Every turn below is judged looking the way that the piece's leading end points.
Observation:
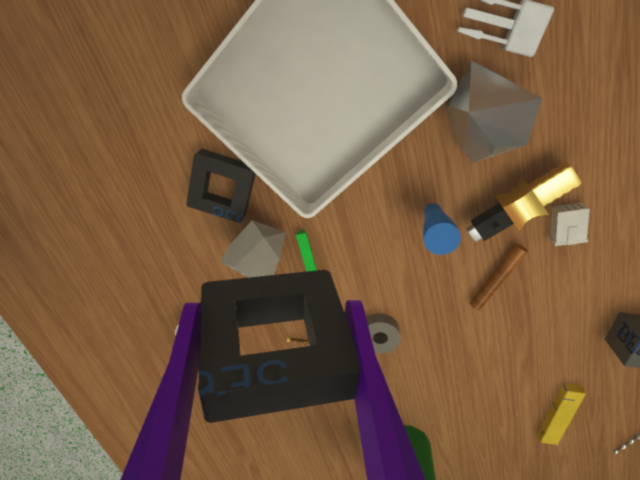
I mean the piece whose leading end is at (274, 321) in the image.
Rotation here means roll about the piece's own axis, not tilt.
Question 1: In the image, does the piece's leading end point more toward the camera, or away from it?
Toward

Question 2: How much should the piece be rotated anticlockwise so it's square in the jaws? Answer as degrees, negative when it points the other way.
7
